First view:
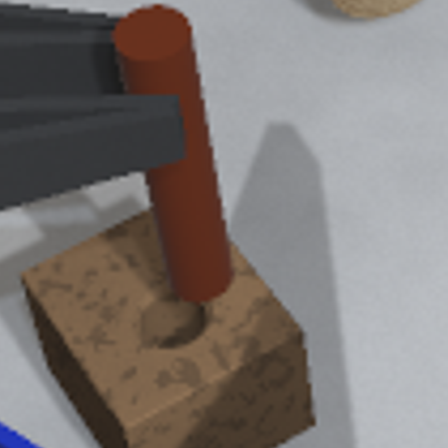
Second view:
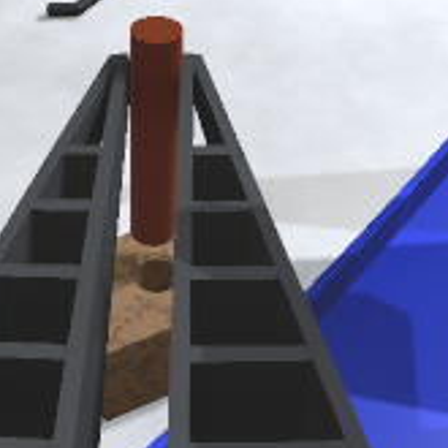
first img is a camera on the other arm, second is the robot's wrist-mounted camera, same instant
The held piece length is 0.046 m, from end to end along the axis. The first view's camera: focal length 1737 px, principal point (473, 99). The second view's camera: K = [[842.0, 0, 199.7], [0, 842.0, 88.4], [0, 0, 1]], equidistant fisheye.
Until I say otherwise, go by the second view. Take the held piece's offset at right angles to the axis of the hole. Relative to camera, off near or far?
Far

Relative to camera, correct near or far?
Near

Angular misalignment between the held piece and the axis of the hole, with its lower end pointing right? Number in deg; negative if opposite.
-3

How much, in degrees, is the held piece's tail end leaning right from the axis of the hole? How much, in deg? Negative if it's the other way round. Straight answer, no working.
3
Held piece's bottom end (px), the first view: (200, 275)
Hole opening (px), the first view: (172, 315)
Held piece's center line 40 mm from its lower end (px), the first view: (159, 69)
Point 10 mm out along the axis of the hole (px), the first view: (162, 268)
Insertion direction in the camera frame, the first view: [0.01, 0.71, 0.71]
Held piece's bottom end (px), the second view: (152, 230)
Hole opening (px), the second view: (156, 272)
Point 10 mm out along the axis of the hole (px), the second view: (154, 237)
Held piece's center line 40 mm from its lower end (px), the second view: (155, 60)
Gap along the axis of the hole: 7.2 mm
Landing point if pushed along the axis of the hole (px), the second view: (154, 255)
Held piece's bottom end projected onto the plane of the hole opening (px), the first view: (207, 308)

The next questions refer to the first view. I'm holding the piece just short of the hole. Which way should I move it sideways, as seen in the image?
Left.

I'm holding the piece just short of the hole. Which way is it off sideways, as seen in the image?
Right.
